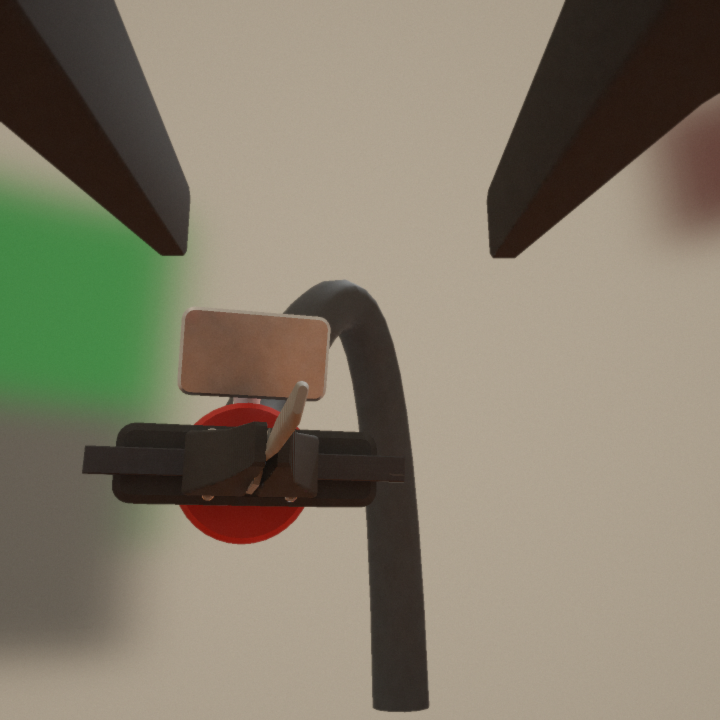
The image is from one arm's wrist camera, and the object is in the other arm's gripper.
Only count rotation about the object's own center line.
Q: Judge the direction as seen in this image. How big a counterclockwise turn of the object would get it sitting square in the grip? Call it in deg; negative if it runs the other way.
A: 13
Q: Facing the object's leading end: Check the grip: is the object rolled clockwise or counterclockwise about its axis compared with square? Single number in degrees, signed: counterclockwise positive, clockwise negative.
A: -13
